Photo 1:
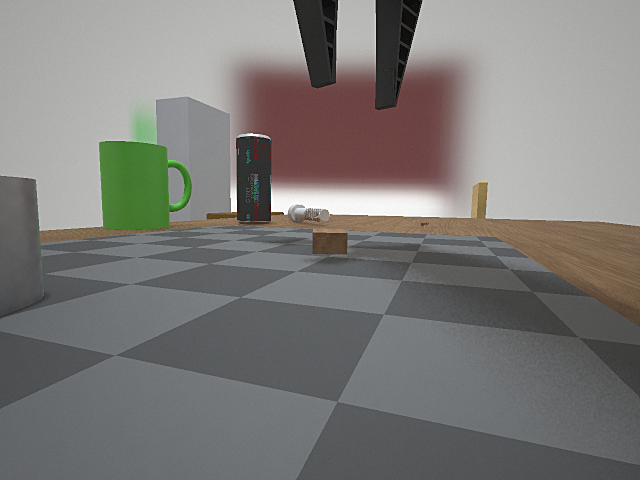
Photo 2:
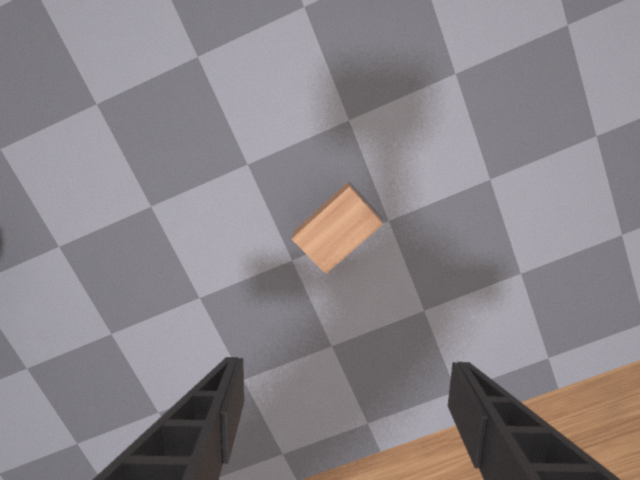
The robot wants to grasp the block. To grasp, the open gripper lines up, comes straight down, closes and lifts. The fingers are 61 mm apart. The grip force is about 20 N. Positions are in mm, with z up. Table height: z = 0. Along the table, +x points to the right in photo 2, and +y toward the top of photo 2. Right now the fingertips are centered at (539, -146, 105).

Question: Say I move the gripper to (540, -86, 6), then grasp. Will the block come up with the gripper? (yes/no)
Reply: no

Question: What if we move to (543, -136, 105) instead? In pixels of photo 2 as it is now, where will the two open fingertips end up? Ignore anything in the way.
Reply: (256, 349) and (465, 353)

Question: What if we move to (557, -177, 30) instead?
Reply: (309, 347) and (438, 350)
